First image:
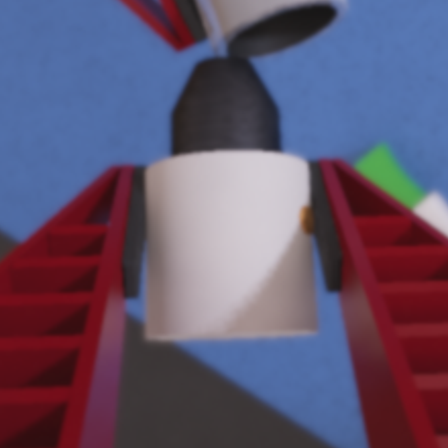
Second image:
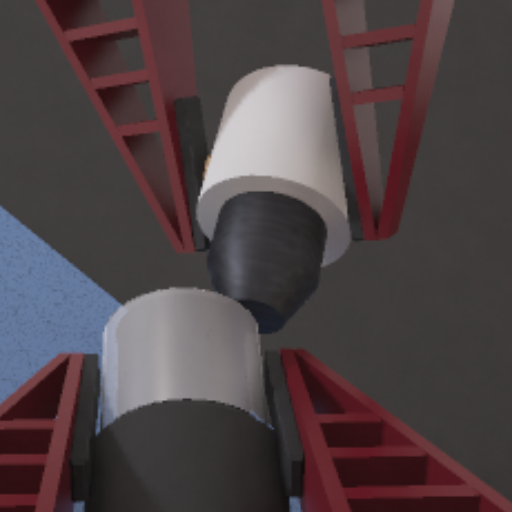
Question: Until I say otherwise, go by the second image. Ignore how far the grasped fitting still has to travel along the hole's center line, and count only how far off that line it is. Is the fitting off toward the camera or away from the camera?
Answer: toward the camera
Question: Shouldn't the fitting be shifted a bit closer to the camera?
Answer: No
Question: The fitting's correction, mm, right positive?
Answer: -9.6 mm
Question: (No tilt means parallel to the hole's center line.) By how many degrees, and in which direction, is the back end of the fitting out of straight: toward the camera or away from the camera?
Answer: 6°, toward the camera
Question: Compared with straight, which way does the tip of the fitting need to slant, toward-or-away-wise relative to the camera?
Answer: Toward the camera
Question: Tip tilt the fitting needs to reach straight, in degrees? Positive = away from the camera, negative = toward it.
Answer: -6°
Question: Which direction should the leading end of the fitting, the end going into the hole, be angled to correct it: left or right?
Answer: right
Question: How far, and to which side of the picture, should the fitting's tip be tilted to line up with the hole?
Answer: 15° to the right
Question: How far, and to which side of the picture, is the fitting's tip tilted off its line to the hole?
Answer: 15° to the left
